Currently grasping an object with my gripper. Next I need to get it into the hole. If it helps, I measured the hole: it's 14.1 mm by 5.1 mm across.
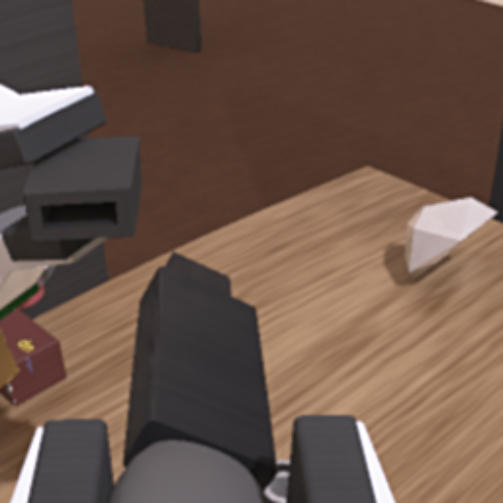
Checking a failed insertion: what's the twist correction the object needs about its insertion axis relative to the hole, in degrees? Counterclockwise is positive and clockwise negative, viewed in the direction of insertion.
28.3°

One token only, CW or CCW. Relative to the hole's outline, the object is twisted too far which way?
CW

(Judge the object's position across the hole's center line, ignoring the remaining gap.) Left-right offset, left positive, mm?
-23.3 mm

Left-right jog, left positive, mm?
23.3 mm

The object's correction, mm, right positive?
-23.3 mm

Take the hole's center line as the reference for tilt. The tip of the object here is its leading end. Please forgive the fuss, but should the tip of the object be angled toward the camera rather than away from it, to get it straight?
Yes

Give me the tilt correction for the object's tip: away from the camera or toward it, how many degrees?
Toward the camera, 5.6°

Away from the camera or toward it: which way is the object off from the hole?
away

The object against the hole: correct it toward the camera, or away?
toward the camera
